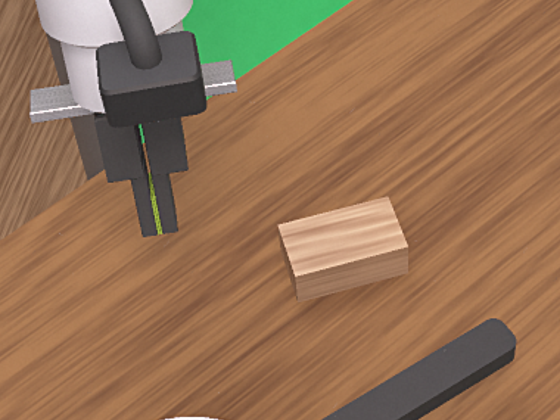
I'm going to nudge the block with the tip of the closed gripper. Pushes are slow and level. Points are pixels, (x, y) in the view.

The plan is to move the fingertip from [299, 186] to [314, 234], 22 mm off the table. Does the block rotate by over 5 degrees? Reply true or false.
true
